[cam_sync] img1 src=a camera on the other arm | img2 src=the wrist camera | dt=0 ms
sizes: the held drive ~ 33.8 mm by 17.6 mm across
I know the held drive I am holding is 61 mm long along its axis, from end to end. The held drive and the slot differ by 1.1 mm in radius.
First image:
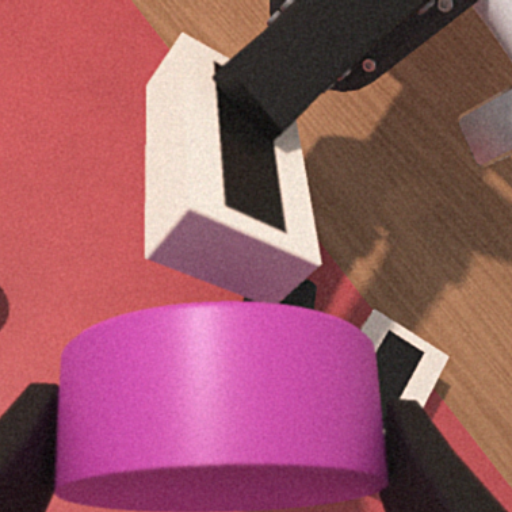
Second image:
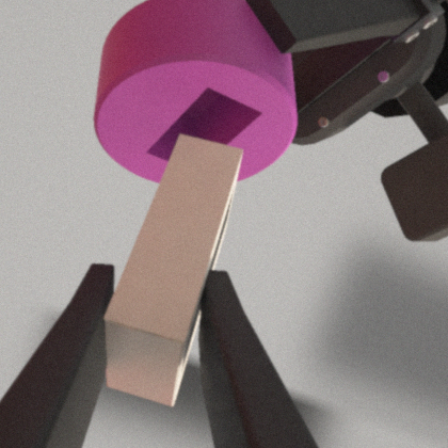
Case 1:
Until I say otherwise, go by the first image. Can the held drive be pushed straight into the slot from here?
No. Tilt the held drive's tail end 17° closer to the camera, pivoting on its tip. Twist it 29° clockwise, as seen from its tail end. Shift the held drive 3 mm left and 1 mm closer to the camera. Then guide it straight in.
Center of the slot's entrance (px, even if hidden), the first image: (224, 353)
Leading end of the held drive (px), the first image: (234, 262)
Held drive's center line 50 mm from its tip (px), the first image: (222, 114)
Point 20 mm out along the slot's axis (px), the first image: (221, 264)
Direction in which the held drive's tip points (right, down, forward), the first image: [0.05, 0.80, -0.60]
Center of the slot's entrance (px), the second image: (201, 133)
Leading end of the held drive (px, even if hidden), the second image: (205, 183)
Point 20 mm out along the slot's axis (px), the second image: (201, 186)
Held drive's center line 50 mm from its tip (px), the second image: (154, 327)
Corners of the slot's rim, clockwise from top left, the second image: (207, 87), (262, 113), (196, 172), (145, 152)
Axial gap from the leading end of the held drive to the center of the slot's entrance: 21 mm
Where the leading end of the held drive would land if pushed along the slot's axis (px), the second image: (205, 128)
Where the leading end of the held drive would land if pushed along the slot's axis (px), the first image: (237, 354)
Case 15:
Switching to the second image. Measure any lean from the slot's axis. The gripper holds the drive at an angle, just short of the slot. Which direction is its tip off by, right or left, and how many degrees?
Right, 14 degrees
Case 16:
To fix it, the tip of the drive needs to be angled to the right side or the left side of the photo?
It needs to be angled to the left side.
